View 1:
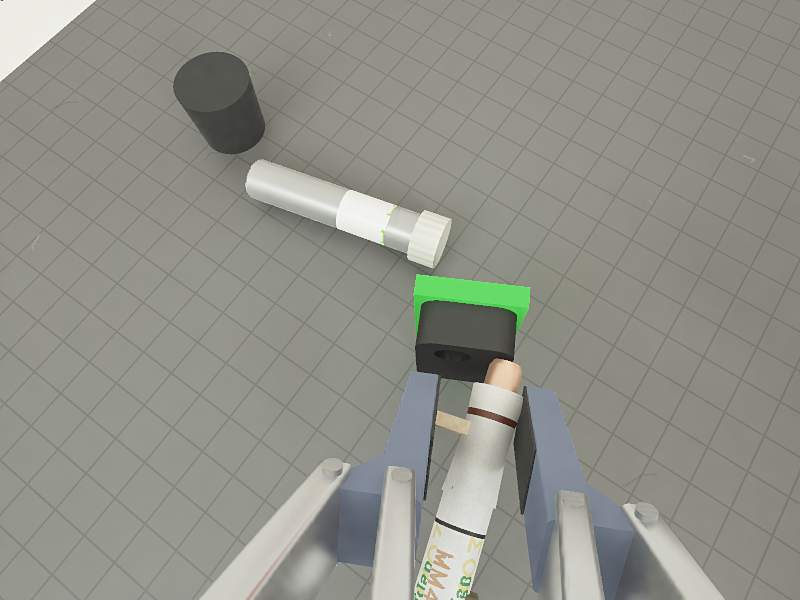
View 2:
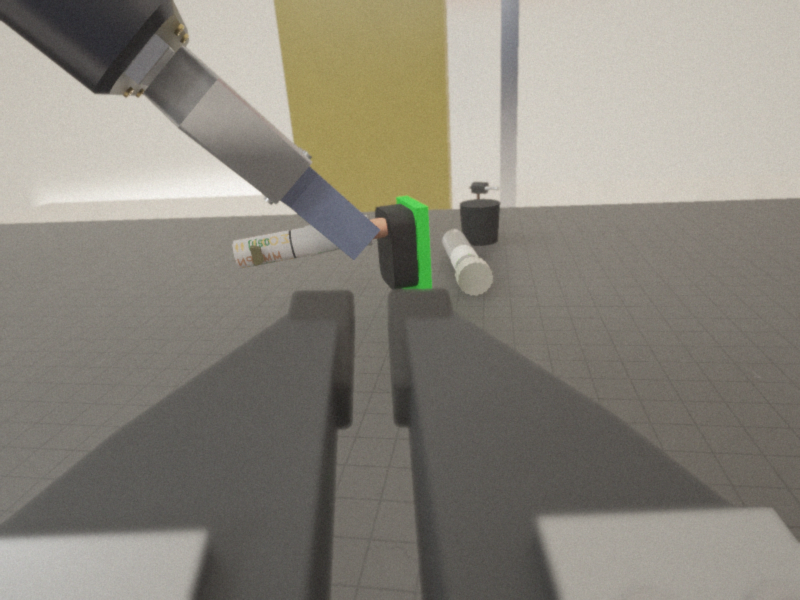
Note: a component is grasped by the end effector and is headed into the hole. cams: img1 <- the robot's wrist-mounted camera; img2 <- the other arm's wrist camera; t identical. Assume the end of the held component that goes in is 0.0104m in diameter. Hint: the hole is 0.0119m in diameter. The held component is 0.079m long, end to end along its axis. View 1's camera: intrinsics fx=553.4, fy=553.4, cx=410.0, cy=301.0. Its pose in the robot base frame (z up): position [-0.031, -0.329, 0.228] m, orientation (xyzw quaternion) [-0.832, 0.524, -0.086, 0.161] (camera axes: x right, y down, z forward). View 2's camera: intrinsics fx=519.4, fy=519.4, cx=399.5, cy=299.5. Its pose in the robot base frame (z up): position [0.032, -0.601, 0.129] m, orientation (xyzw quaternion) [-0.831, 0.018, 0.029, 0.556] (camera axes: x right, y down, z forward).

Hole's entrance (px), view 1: (452, 355)
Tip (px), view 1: (507, 363)
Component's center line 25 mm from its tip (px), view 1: (484, 442)
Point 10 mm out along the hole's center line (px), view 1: (448, 386)
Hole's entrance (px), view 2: (381, 228)
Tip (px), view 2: (386, 226)
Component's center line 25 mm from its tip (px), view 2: (339, 235)
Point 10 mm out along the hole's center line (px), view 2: (364, 230)
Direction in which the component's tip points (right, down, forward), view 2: [0.98, -0.19, 0.05]
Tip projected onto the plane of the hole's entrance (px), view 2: (389, 226)
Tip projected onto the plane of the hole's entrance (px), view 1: (507, 358)

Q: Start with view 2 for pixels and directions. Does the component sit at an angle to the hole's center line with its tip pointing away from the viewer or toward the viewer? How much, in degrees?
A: Toward, 12°

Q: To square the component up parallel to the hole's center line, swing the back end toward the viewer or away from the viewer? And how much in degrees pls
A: Toward, 12°

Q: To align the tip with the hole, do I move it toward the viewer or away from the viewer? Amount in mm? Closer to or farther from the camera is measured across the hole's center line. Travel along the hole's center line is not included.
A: Away, 18 mm

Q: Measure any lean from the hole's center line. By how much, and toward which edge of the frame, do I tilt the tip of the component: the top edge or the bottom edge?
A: 2° toward the bottom edge

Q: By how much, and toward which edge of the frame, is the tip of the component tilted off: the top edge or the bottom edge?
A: 2° toward the top edge

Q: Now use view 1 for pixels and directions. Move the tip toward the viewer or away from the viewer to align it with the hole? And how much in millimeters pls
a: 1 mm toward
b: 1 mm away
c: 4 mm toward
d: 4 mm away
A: d

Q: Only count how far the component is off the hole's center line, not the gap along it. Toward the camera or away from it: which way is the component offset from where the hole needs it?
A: Toward

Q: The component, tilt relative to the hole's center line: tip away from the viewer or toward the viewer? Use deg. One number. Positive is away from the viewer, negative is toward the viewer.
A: -4

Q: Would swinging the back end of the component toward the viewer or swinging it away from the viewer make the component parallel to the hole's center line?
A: Toward
